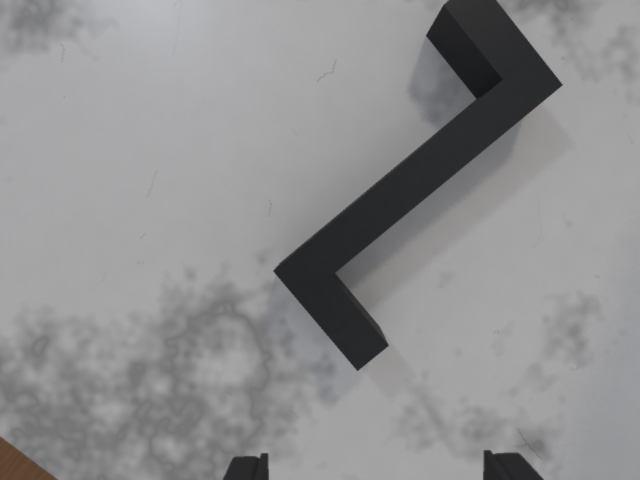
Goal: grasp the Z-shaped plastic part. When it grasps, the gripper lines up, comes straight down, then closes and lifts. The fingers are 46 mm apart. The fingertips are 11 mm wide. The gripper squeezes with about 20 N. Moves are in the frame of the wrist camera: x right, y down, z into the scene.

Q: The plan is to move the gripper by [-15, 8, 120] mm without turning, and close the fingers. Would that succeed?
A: No

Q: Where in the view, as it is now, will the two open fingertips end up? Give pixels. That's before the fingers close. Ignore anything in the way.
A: [267, 361] and [361, 359]

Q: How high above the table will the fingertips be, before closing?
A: 5 mm

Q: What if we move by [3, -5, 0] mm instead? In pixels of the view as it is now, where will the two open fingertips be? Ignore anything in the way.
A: [282, 451] and [495, 449]

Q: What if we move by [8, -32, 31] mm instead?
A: [308, 305] and [468, 302]

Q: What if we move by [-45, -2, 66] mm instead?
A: [168, 374] and [293, 372]

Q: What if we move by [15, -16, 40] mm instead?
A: [331, 354] and [481, 351]

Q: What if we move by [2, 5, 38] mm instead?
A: [290, 426] and [442, 424]

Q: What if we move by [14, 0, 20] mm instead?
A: [331, 435] and [508, 432]
